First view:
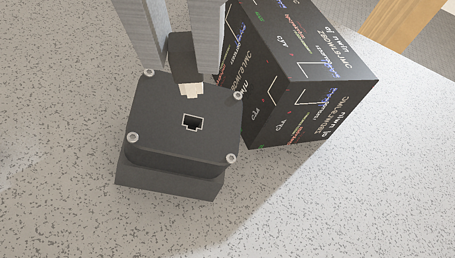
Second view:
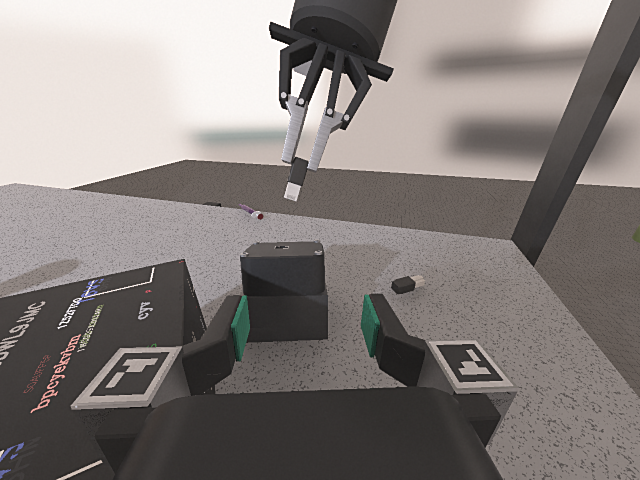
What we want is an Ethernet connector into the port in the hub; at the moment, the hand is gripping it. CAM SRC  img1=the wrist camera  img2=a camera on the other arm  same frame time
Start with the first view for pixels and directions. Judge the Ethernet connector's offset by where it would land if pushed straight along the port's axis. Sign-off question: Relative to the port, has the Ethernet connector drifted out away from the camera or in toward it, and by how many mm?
In toward the camera, 6.3 mm
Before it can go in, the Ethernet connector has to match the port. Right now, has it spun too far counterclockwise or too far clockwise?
counterclockwise
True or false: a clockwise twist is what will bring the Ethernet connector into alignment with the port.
True
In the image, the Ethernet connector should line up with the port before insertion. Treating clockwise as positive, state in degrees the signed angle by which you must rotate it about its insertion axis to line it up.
+9.9°
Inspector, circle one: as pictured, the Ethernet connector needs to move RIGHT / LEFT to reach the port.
Right
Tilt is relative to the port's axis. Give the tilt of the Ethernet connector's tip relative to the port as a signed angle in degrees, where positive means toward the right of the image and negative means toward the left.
+17.6°
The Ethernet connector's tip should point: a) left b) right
a
